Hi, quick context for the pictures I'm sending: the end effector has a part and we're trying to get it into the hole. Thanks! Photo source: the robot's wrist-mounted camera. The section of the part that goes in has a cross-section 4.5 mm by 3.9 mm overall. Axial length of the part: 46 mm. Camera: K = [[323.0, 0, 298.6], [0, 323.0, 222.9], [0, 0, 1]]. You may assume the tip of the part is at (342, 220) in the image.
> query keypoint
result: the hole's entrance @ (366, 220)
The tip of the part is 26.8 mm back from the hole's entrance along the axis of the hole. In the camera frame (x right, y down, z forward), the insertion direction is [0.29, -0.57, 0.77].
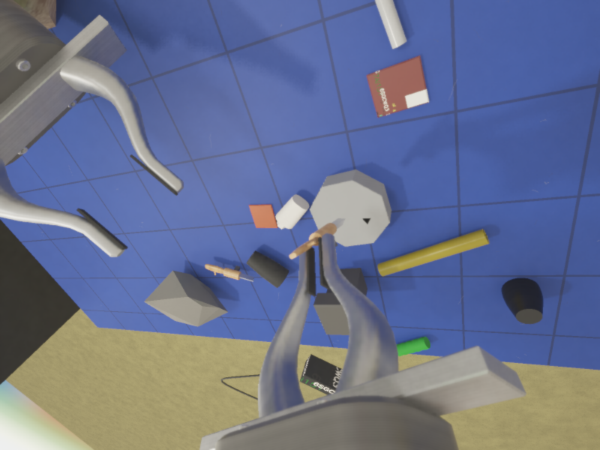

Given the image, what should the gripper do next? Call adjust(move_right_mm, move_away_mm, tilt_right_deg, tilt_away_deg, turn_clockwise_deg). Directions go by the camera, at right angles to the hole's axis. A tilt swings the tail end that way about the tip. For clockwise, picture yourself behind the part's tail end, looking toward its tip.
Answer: adjust(13.8, 14.5, 20, 7, 0)
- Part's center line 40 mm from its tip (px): (300, 250)
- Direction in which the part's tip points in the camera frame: [0.58, -0.35, 0.74]
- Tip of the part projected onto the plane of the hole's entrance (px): (350, 196)
